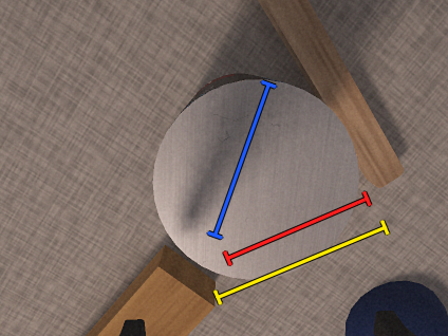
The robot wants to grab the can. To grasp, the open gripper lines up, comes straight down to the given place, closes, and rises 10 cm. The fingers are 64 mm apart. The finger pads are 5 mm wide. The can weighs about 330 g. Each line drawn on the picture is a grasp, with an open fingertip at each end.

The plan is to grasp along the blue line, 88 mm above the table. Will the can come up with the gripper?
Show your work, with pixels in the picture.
Open fingertips: [215, 235] and [268, 84]
Way in: a finger hits the can at [291, 90].
Answer: No.
